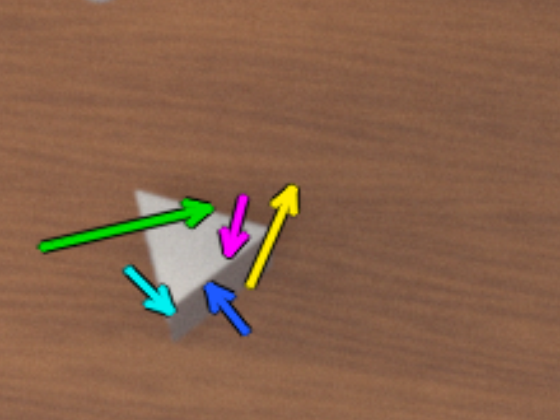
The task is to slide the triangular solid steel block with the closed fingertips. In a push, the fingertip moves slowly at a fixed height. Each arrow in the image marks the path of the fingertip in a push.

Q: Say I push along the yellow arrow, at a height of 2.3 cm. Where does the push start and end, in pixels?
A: From [250, 284] to [292, 189]

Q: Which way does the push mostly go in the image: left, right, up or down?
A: up

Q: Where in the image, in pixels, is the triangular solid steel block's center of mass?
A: [193, 259]

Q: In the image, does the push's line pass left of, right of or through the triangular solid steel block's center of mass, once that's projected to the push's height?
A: Right of it

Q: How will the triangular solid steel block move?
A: It slides, and turns counterclockwise by about 15° (seen from above).
